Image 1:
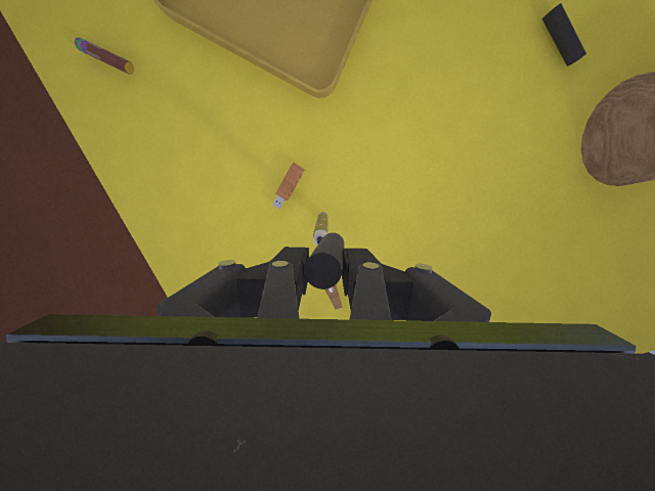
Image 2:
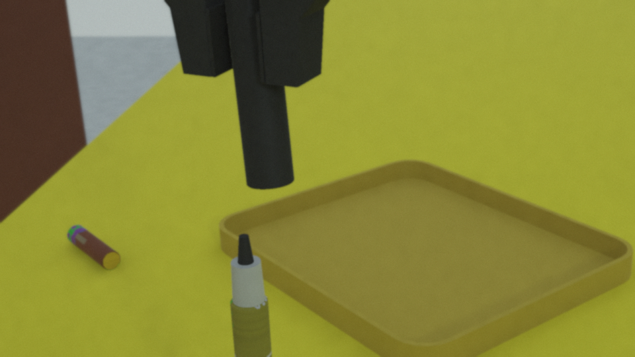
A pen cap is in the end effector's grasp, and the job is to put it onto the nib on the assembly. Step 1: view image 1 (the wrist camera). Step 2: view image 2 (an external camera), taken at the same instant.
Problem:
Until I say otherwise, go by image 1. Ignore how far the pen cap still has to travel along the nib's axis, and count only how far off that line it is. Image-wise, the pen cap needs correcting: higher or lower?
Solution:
Lower
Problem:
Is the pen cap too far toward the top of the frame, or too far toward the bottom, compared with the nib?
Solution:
Too far toward the top
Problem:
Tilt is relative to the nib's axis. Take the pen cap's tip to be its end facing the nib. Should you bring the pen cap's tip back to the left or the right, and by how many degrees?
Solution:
The left, 5°
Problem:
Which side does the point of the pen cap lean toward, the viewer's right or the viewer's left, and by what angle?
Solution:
The viewer's right, 5°
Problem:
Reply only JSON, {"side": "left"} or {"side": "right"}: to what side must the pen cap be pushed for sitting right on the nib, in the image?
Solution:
{"side": "left"}
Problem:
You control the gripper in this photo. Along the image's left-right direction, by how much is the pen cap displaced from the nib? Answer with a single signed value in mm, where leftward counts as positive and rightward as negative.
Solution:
-7.7 mm
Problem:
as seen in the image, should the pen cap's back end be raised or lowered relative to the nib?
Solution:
it should be lowered.
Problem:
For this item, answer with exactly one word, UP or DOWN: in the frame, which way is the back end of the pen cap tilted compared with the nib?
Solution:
UP
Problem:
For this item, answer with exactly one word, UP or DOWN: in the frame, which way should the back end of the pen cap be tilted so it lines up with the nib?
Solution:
DOWN
